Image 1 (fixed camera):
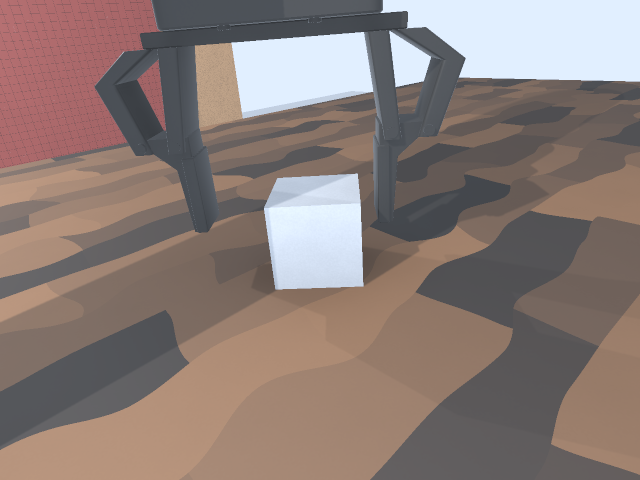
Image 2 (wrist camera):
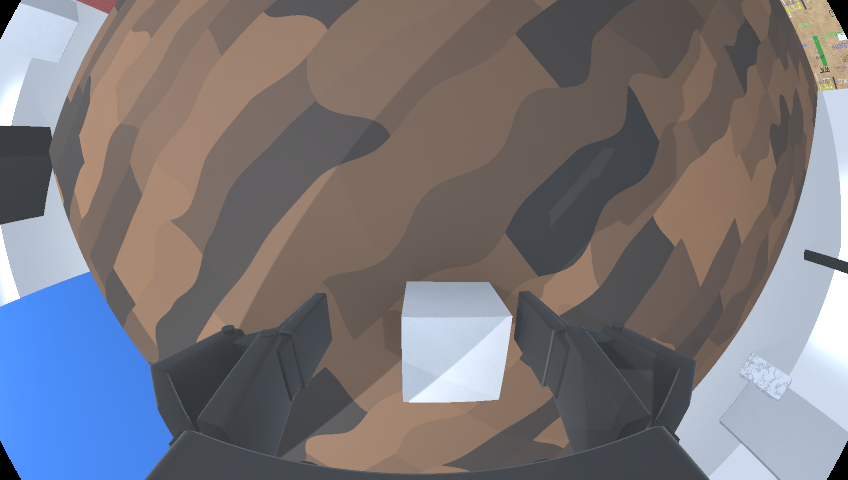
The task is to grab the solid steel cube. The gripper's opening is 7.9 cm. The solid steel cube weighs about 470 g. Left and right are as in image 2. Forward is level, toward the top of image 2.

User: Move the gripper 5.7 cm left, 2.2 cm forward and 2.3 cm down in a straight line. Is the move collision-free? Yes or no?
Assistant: No
